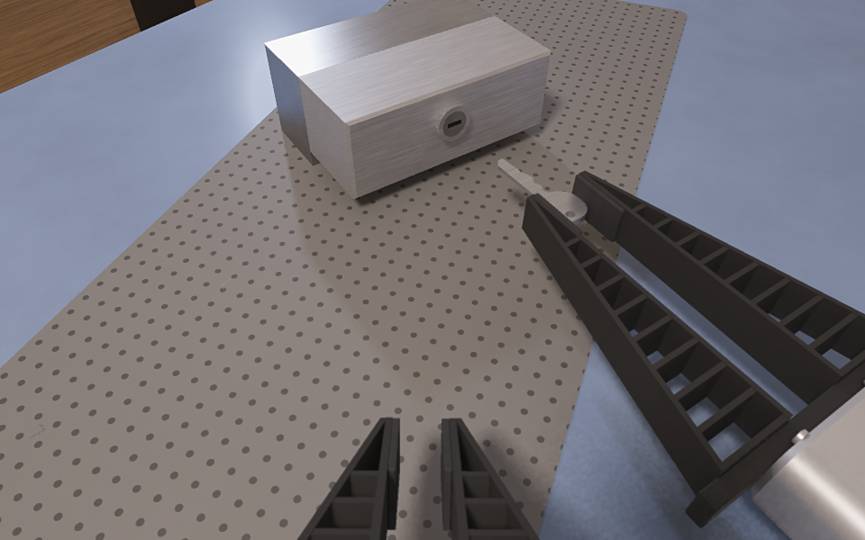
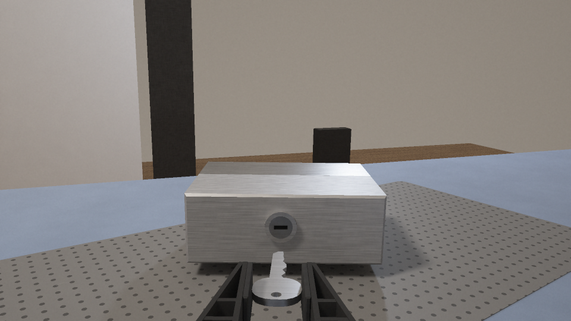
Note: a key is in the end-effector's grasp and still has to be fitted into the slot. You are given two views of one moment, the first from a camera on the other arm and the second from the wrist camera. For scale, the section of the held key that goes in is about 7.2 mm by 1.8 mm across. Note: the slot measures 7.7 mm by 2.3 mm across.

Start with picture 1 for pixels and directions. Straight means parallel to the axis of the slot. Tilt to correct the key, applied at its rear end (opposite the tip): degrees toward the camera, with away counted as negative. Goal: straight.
-4°
